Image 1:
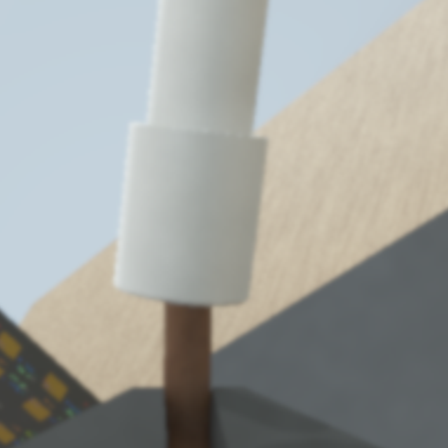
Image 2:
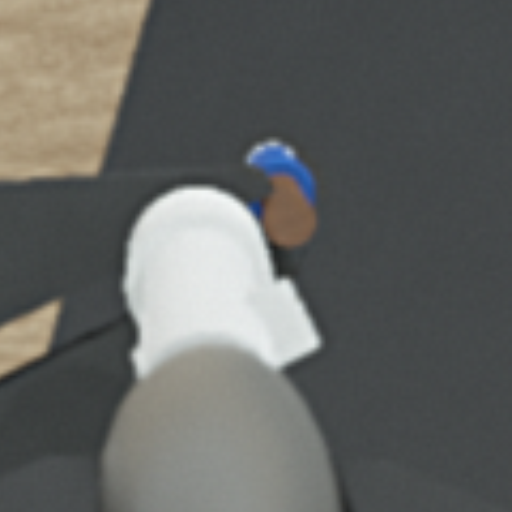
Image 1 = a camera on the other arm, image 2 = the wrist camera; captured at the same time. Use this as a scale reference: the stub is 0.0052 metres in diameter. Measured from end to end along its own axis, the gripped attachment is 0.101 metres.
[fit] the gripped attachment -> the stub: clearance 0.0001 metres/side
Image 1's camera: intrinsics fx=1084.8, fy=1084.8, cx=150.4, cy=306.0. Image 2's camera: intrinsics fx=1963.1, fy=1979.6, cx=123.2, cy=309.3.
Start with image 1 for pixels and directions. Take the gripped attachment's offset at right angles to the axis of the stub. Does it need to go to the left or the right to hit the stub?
right

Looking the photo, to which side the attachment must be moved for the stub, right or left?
Right

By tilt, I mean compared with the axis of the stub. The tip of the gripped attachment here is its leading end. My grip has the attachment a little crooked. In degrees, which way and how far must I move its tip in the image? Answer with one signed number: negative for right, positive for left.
-6.0°

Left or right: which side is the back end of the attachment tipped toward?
Right

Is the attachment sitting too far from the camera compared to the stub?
No

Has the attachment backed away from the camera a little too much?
No
